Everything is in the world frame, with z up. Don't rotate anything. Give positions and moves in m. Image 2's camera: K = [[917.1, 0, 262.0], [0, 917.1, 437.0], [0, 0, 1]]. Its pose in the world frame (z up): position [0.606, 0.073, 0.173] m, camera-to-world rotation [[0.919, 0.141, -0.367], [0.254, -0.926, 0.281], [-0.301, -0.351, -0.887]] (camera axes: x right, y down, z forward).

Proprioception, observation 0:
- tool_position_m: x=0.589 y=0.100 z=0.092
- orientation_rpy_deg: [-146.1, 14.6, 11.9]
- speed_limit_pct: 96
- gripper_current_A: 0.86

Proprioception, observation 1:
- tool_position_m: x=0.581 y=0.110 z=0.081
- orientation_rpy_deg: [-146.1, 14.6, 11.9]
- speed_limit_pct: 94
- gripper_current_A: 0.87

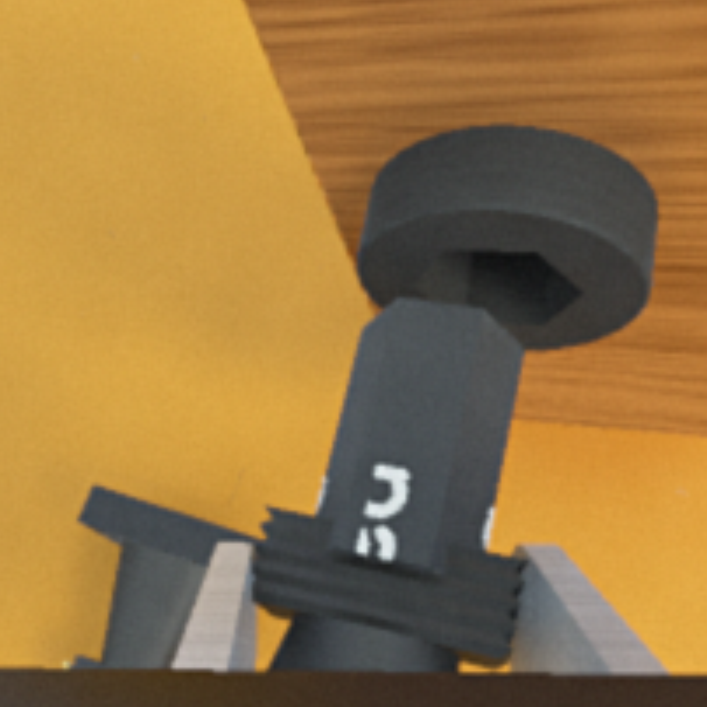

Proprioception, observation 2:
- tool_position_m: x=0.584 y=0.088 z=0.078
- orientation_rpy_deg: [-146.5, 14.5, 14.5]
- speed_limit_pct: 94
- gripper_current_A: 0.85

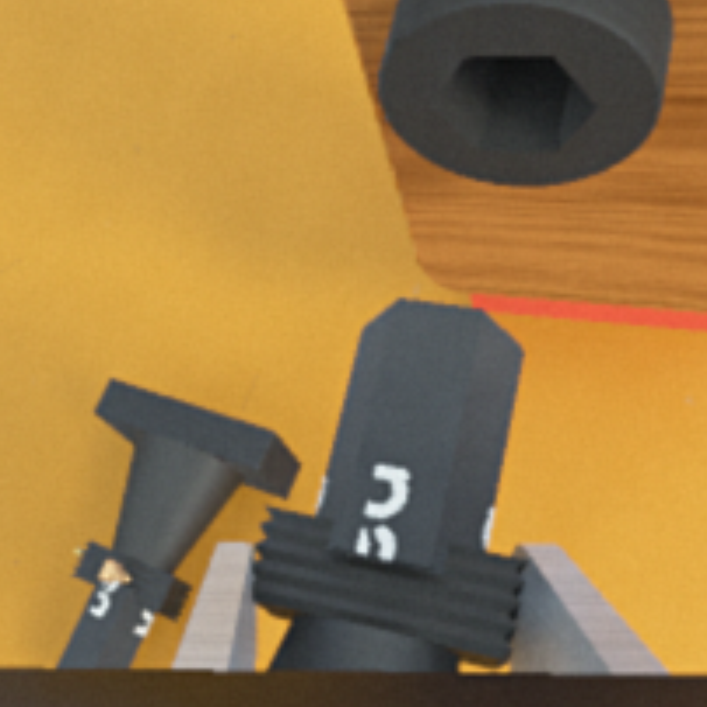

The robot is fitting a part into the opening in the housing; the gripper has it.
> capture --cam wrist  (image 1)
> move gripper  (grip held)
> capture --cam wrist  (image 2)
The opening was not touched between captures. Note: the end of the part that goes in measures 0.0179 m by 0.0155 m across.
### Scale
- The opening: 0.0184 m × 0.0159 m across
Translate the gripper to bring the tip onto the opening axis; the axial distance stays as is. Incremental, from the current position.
x=0.003 y=0.000 z=0.004

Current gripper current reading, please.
0.85 A

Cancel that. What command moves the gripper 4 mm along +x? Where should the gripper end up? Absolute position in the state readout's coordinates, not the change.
x=0.588 y=0.088 z=0.078
